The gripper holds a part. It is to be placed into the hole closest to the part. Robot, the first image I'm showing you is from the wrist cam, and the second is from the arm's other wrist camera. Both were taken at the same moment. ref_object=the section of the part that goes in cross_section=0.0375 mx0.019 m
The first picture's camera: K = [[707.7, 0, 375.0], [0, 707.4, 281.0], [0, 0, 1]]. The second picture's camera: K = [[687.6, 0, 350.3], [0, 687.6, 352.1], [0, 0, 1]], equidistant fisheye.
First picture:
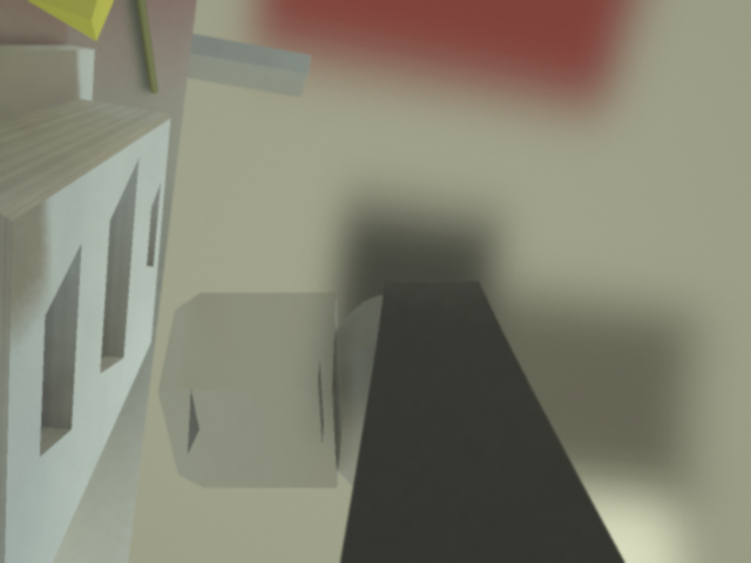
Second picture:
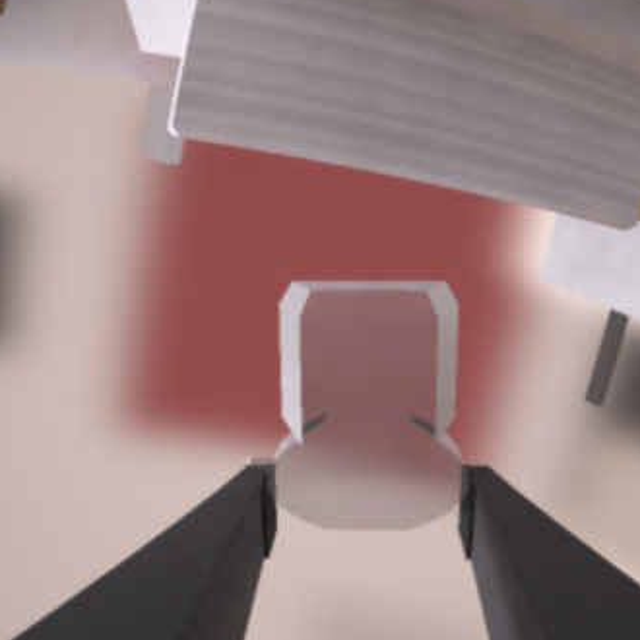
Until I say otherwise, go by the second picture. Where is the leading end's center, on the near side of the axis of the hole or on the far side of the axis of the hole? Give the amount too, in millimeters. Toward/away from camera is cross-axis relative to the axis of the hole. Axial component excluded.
4.1 mm to the near side
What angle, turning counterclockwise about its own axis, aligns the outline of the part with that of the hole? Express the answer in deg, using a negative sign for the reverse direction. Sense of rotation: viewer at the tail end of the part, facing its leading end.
-17.3
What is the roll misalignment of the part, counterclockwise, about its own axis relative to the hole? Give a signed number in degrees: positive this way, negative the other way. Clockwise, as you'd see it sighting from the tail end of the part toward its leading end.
17.3
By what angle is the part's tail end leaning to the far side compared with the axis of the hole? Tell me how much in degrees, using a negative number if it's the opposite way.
-3.2
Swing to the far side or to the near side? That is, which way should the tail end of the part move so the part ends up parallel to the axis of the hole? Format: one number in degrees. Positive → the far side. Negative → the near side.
3.2
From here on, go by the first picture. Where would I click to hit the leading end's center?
(178, 402)
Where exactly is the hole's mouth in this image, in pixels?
(60, 362)
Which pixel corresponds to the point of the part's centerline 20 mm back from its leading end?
(285, 402)
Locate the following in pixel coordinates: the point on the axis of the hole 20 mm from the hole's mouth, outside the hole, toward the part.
(172, 373)
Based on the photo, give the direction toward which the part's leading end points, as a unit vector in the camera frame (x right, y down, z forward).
[-1.00, 0.00, 0.00]
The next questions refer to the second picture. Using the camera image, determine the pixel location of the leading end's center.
(368, 285)
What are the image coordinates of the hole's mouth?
(409, 177)
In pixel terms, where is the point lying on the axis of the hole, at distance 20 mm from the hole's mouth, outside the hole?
(388, 275)
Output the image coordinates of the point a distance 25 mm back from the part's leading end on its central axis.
(368, 409)
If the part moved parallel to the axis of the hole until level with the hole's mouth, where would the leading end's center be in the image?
(392, 174)
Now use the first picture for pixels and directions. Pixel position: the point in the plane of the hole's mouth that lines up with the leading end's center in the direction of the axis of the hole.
(55, 391)
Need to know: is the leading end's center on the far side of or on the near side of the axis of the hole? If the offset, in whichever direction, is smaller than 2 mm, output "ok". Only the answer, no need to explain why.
ok
